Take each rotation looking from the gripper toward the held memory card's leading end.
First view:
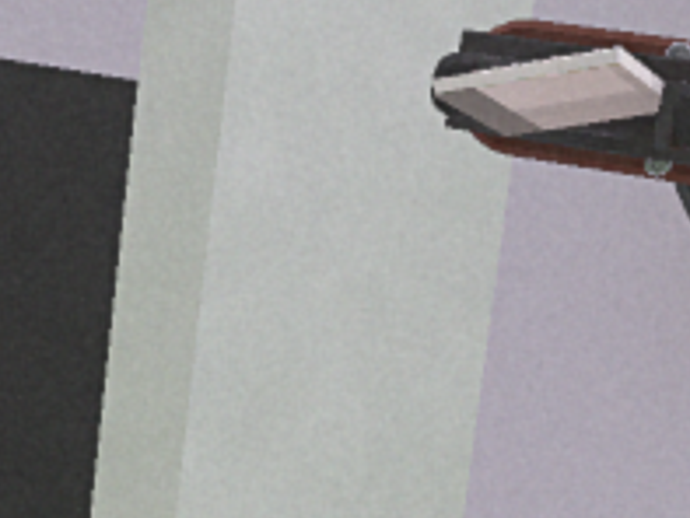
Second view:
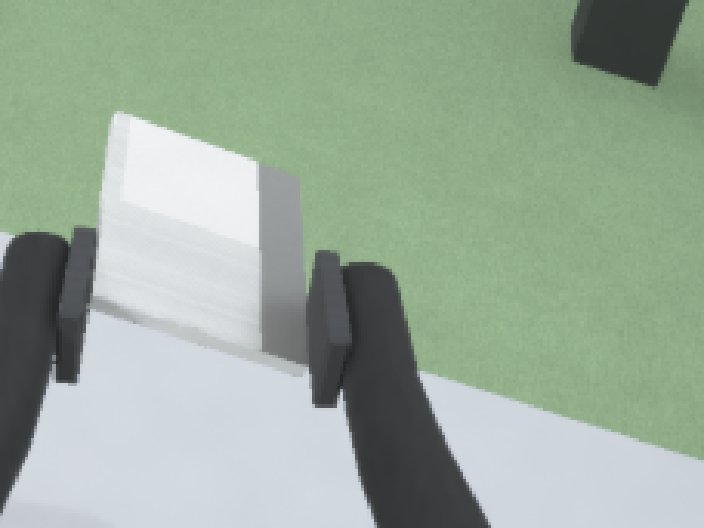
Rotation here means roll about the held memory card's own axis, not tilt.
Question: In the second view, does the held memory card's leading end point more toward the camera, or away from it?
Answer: Away
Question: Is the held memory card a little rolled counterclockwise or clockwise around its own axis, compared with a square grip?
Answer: Clockwise
